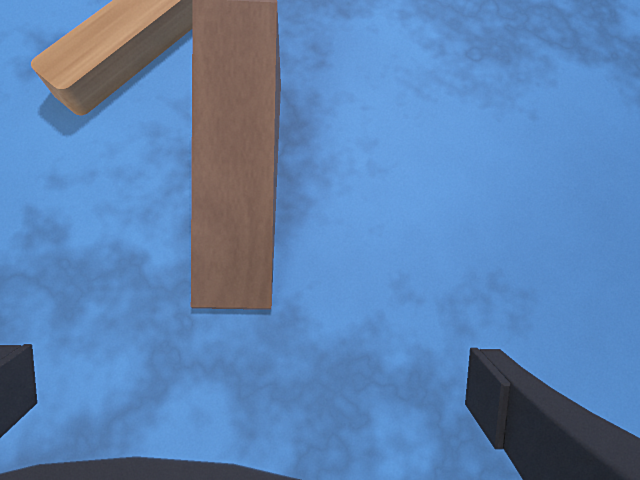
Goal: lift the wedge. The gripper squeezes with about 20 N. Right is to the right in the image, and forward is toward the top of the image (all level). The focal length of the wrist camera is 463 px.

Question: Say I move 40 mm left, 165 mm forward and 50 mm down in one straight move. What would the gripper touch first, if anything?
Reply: The hammer

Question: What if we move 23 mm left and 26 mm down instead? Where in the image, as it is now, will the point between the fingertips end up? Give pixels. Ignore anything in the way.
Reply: (184, 379)
